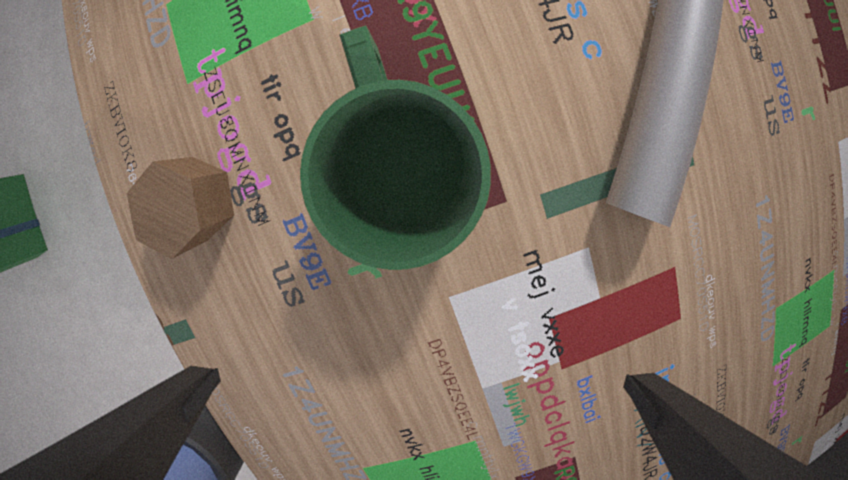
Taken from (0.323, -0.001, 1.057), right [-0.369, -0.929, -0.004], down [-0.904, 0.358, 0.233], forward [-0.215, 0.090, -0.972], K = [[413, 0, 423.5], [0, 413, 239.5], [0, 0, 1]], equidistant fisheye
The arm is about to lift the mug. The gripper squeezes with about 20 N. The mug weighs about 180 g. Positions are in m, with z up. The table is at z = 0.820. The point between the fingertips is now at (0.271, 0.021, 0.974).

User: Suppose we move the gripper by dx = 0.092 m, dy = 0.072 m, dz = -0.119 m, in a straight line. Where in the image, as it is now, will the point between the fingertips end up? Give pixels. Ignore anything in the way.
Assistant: (229, 144)

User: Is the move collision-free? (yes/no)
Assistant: no
